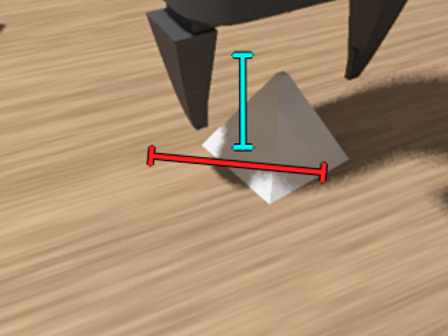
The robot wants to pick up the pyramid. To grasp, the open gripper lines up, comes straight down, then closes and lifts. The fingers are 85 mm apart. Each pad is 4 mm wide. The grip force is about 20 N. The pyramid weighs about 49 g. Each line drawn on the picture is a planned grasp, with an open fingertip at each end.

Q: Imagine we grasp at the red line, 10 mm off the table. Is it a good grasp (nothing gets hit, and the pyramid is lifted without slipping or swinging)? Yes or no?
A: No
